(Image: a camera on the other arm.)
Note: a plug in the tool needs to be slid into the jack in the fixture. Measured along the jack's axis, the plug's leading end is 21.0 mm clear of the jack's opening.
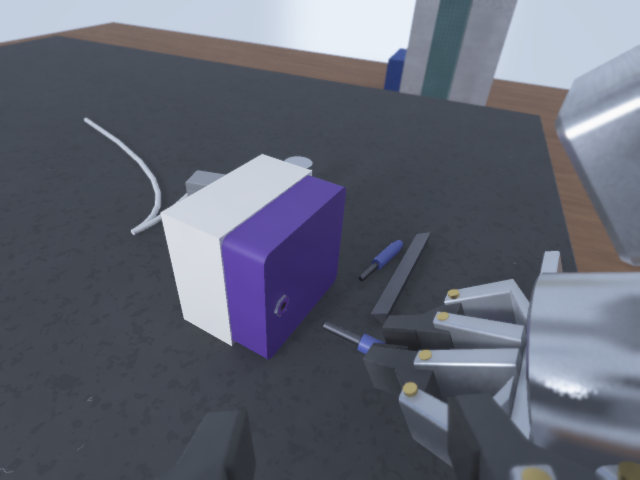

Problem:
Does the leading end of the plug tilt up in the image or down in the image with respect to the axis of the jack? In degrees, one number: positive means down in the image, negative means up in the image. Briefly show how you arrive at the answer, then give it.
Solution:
Leading end at [323, 324]
20 mm back along its center line: [365, 344]
If it were straight, that would be at [365, 344]
The difference has a component of 0.6 px up in the image
At about 2.45 px/mm, that's 0.6 / 2.45 = 0.2 mm
Its rear end leans asin(0.2 / 20) = 1° that way, so its leading end points down in the image
=> 1
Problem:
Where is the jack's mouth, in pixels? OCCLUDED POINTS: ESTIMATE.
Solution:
[283, 306]
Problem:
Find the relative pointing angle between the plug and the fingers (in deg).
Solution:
28
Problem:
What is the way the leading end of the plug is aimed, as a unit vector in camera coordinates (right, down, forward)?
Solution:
[-0.87, -0.34, 0.36]
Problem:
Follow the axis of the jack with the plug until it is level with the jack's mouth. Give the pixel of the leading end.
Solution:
[283, 304]
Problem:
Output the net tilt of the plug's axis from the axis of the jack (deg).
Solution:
1
